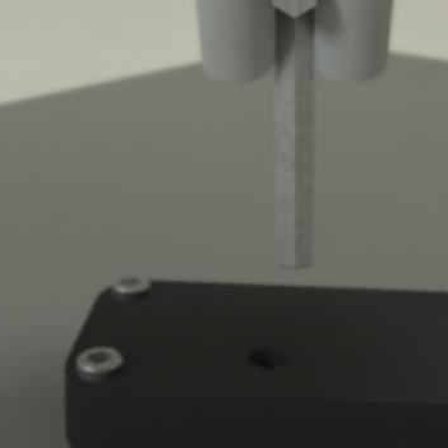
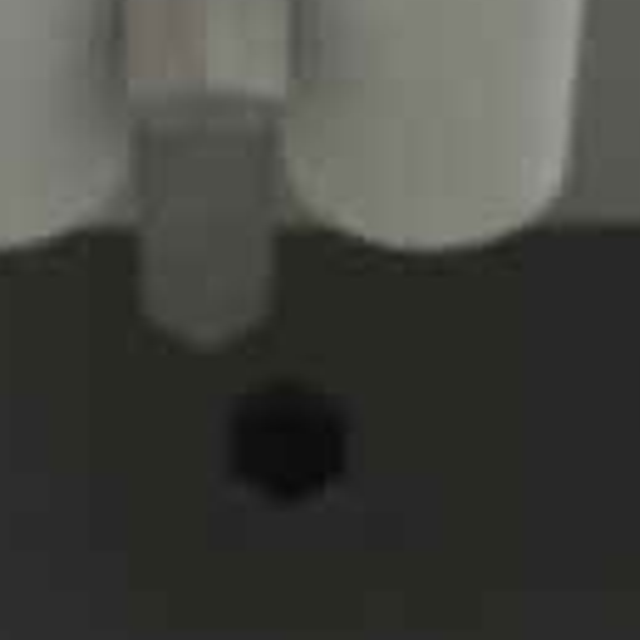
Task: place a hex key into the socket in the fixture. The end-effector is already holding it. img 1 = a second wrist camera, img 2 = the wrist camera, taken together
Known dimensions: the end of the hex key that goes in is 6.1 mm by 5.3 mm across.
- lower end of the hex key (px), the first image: (294, 261)
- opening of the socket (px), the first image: (268, 357)
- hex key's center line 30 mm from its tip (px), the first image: (294, 56)
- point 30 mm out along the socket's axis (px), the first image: (275, 169)
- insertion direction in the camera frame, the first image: [-0.04, 0.98, 0.21]
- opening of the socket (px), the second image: (287, 439)
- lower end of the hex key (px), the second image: (206, 285)
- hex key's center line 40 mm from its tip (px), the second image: (206, 25)
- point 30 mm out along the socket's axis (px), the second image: (273, 310)
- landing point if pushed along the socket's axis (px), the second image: (221, 362)
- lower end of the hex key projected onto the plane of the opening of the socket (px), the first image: (289, 372)
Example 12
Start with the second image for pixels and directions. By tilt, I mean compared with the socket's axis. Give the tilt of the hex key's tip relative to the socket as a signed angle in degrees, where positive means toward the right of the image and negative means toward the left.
-2°
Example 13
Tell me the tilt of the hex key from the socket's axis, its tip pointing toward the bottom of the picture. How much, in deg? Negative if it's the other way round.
0
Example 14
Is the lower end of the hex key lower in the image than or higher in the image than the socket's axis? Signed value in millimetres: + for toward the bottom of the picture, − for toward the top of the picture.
-3.9
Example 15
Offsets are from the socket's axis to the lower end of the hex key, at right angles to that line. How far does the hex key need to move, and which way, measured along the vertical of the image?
3.9 mm toward the bottom
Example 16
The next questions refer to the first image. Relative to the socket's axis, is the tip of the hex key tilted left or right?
right
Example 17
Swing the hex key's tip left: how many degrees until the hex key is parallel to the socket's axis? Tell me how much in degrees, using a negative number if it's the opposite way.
2
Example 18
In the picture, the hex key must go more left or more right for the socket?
More left
